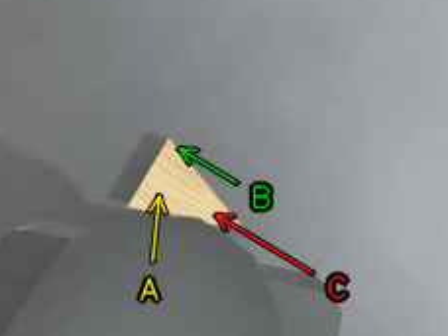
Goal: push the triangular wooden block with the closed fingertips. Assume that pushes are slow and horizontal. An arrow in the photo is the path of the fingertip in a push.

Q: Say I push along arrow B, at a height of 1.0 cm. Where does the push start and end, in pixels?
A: From (236, 183) to (179, 149)

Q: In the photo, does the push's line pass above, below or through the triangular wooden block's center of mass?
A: Above it

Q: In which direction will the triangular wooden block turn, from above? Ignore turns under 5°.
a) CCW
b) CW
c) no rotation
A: a
